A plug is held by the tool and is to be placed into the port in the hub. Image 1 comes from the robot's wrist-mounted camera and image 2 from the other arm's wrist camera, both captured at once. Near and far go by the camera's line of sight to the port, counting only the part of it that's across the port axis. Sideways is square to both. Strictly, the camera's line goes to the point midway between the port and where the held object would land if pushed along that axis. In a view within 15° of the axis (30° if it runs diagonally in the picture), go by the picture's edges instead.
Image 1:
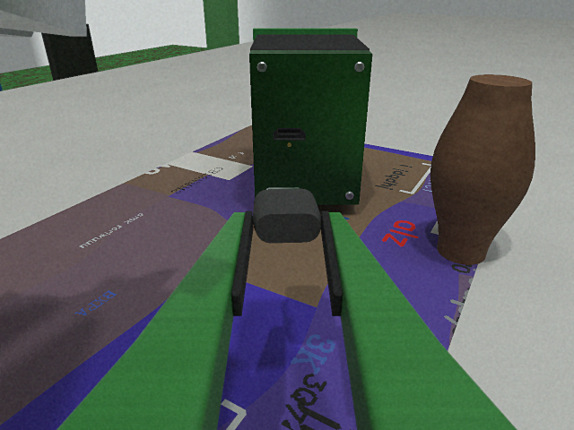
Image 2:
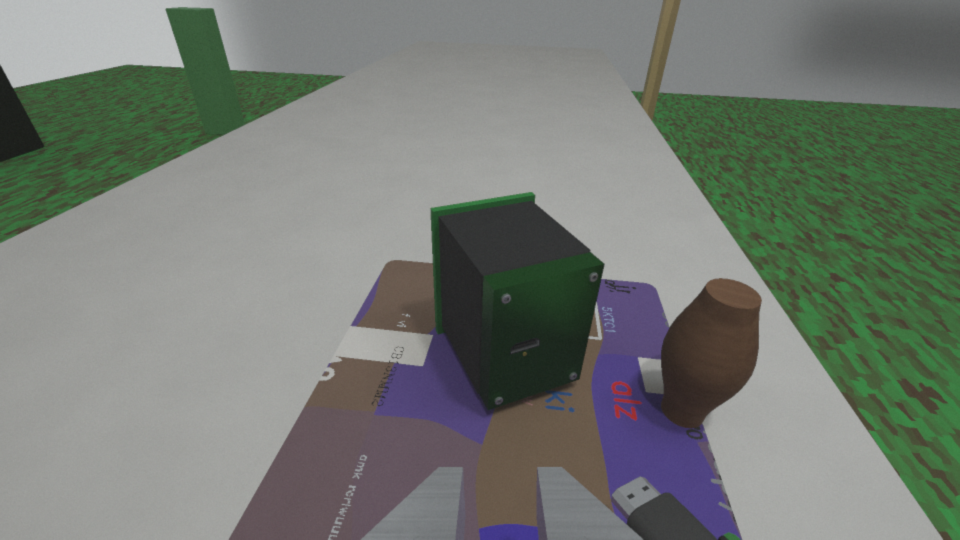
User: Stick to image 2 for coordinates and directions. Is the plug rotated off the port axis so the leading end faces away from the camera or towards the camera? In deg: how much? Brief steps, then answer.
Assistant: If it were straight, the plug would be seen about 72° from end-on
It's seen about 65° from end-on
Its tail end leans 72 - 65 = 7° towards the camera, so its leading end points away from the camera
Final answer: away, 7 deg
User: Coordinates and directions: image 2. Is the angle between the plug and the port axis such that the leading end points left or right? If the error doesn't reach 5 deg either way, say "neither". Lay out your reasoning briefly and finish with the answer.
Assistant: Leading end at (627, 486)
10 mm back along its center line: (651, 511)
If it were straight, that would be at (648, 515)
The difference has a component of 4.1 px right
At about 3.24 px/mm, that's 4.1 / 3.24 = 1.3 mm
Its tail end leans asin(1.3 / 10) = 7° that way, so its leading end points left
Final answer: left
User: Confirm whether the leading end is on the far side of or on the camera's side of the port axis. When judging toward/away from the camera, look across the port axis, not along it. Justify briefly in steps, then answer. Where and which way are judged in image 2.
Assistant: Image 2: leading end at (627, 486), port at (525, 345)
Image 1: leading end at (283, 194), port at (289, 134)
Let g be the gap along the axis, d the offset away from image 2's camera, and s the offset to the right in image 2
s ≈ 0.2 mm
In image 2 it looks 55.9 mm out along the axis: 0.79 g + 0.62 d = 55.9
In image 1 it looks 19.1 mm out along the axis: 0.31 g + 0.83 d - 0.45 s = 19.1
Solving: g = 74.4 mm, d = -4.7 mm
Final answer: camera's side
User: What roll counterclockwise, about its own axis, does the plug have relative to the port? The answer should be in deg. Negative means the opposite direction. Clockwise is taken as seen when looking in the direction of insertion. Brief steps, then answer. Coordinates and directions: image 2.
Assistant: Across its leading end, its midline runs from (611, 495) to (644, 478)
Matched to the port, that would run from (611, 495) to (644, 478)
So it's rolled about 0°
Final answer: 0
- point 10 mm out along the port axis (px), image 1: (289, 141)
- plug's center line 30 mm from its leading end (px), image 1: (287, 226)
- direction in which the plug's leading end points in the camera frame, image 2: [-0.43, -0.37, 0.82]
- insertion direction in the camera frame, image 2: [-0.39, -0.52, 0.76]
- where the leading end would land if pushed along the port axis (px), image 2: (521, 339)
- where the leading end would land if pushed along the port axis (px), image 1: (284, 124)
